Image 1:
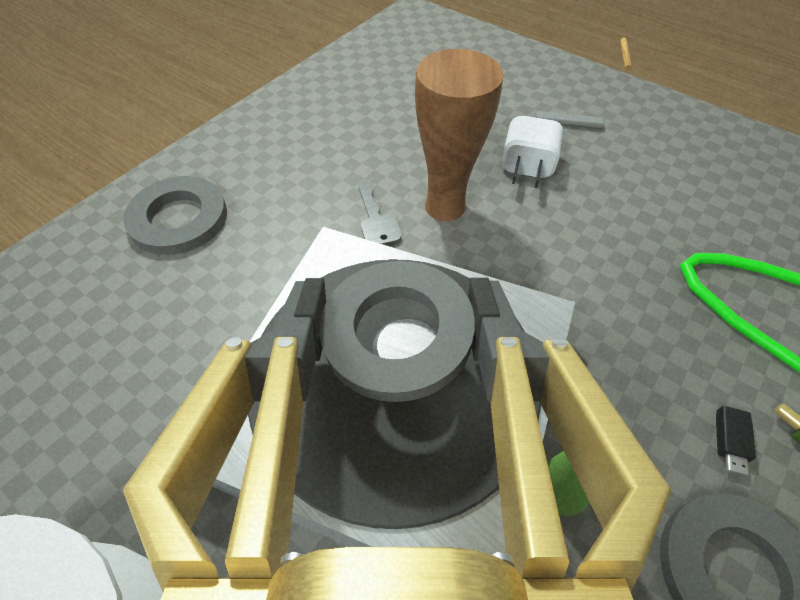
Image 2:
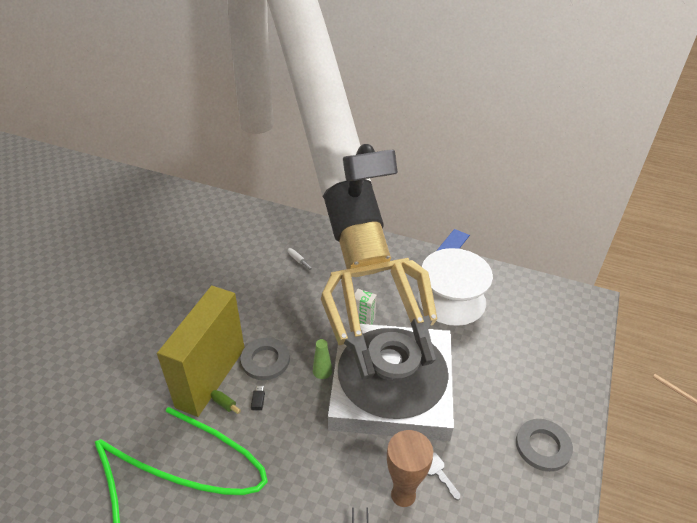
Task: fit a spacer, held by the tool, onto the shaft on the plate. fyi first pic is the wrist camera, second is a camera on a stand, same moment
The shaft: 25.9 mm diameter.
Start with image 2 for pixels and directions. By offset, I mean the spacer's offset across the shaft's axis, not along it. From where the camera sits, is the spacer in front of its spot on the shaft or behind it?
in front

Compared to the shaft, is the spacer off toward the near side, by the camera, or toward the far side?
Toward the near side, 1.1 mm.

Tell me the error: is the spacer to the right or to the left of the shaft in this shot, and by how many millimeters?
To the right, 4.6 millimeters

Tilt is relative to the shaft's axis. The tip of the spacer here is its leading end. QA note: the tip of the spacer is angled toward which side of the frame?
Left

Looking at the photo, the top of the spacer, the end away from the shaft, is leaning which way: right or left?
right
